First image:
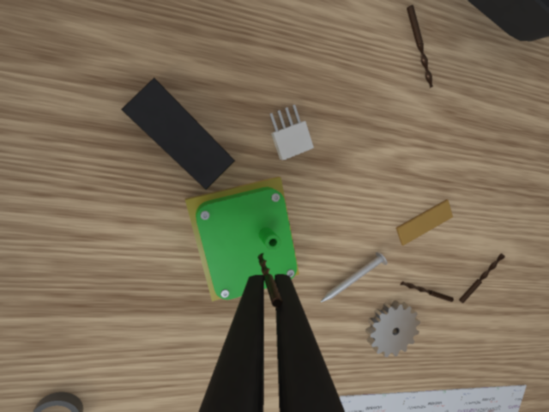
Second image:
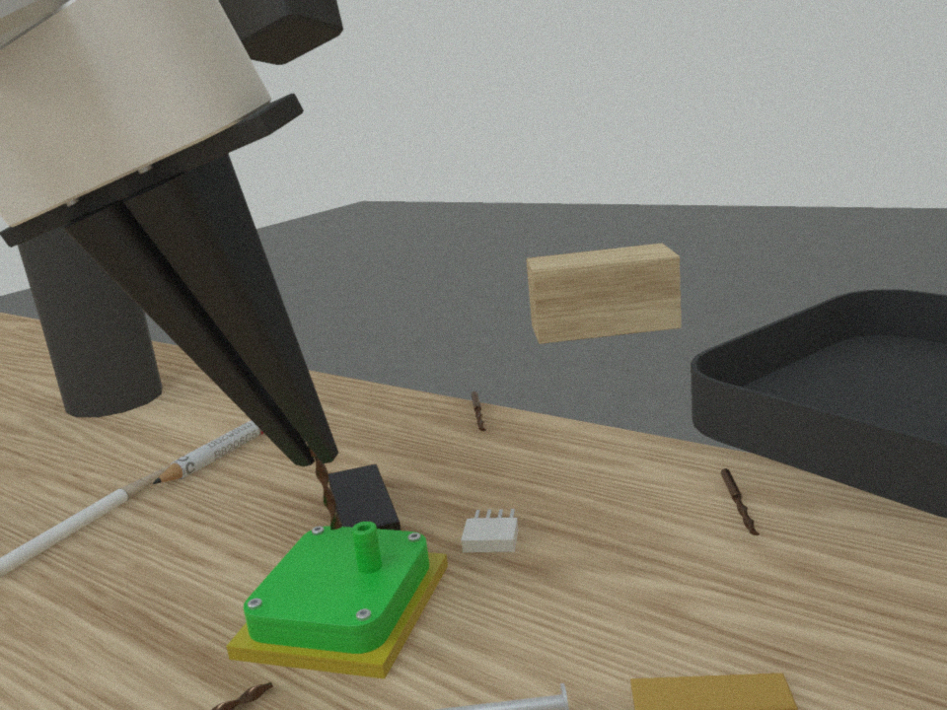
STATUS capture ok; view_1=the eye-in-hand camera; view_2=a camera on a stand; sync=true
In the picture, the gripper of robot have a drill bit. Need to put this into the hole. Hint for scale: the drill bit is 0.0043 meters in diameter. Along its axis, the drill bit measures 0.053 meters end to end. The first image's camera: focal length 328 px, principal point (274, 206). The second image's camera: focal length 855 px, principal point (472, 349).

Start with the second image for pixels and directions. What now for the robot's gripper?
Tilt the drill bit's back end 4.9° to the right and 3.6° toward the viewer, pivoting on its leading end. Move the drill bit 9.6 mm to the right. Then guide it straight in.
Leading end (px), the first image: (260, 255)
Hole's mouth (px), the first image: (273, 242)
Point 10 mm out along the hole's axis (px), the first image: (278, 248)
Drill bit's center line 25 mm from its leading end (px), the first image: (267, 274)
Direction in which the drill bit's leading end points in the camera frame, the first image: [-0.16, -0.20, 0.97]
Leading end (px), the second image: (336, 528)
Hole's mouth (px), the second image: (363, 527)
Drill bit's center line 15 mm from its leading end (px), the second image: (326, 490)
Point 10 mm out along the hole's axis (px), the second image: (359, 502)
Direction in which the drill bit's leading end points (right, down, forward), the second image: [0.20, 0.94, 0.27]
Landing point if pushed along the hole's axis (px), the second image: (337, 532)
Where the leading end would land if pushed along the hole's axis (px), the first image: (260, 254)
